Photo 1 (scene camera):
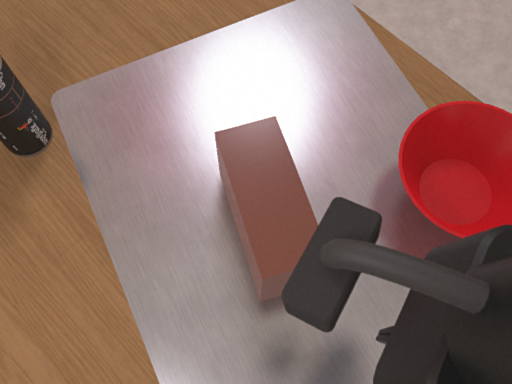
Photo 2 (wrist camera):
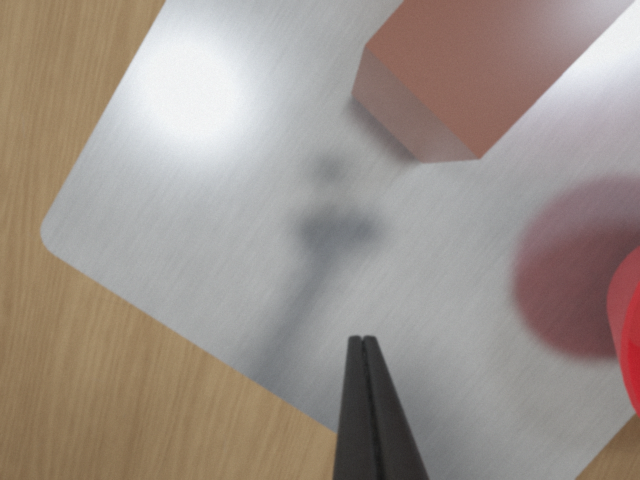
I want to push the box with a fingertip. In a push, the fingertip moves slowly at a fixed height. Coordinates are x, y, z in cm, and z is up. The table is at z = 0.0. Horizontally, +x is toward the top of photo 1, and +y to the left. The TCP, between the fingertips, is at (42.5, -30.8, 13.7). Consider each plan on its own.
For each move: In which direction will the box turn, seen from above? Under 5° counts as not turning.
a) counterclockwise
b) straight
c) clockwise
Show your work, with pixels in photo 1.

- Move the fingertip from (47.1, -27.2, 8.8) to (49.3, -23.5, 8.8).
Center of mass: (267, 210)
Path: (317, 286) to (273, 261)
Looking along the push, its line passes 5.1 cm left of the center of mass.
Pushing on the left turns it clockwise.
Answer: c

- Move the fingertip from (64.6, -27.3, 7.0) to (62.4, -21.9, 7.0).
Center of mass: (267, 210)
Path: (308, 118) to (254, 137)
Looking along the push, its line passes 6.9 cm right of the center of mass.
Pushing on the right turns it counterclockwise.
Answer: a
